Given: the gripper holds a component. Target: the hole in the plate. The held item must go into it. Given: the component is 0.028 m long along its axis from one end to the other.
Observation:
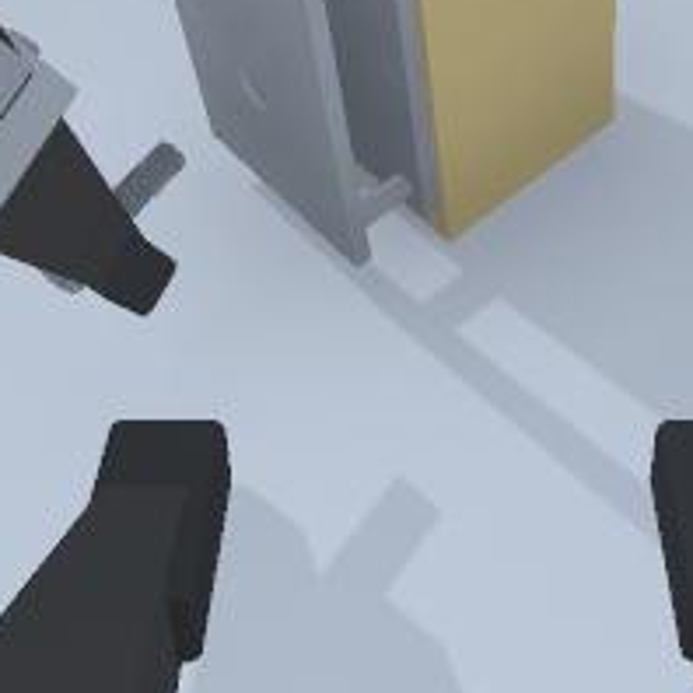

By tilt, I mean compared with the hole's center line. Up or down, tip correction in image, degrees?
Down 13°

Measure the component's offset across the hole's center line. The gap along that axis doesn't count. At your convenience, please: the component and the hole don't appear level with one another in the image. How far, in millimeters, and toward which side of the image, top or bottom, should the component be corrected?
Toward the top, 2.2 mm

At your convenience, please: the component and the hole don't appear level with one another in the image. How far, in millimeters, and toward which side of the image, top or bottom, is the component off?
Toward the bottom, 2.2 mm

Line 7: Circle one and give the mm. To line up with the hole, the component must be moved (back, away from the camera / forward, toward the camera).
Back, away from the camera, 5.2 mm

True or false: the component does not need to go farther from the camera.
False

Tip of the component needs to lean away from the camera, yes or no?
No

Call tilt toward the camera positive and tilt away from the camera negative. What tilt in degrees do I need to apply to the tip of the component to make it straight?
+10°
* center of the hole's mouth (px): [252, 88]
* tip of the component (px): [173, 153]
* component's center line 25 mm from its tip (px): [69, 259]
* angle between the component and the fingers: 73°
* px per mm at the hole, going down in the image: 5.6
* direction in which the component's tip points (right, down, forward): [0.53, -0.61, 0.58]
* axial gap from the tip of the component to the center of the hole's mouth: 19.6 mm
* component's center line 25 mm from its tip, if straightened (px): [41, 235]
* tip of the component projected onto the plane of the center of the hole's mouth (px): [267, 94]
